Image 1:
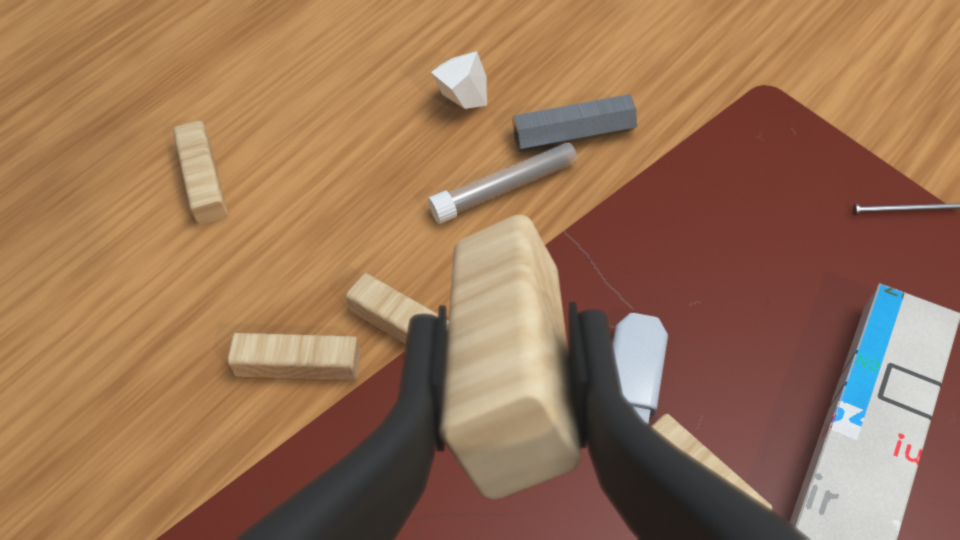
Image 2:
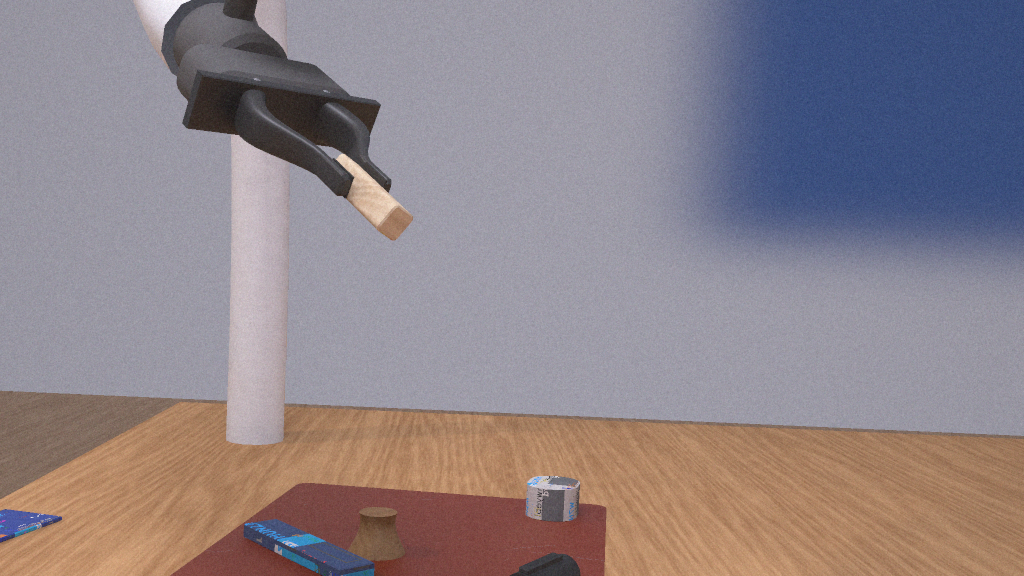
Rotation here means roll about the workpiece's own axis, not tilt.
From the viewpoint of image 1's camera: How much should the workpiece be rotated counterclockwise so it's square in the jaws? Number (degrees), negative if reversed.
-25
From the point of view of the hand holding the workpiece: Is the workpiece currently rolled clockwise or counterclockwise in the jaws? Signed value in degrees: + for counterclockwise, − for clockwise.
+25
